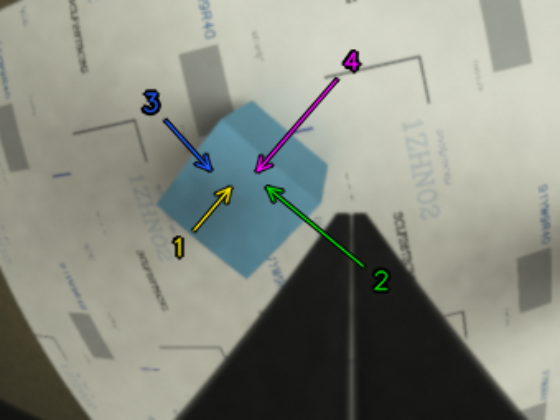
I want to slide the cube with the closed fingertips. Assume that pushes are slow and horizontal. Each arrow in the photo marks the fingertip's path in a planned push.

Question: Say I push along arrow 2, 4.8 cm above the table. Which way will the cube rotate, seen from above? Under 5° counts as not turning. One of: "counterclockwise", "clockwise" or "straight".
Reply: counterclockwise
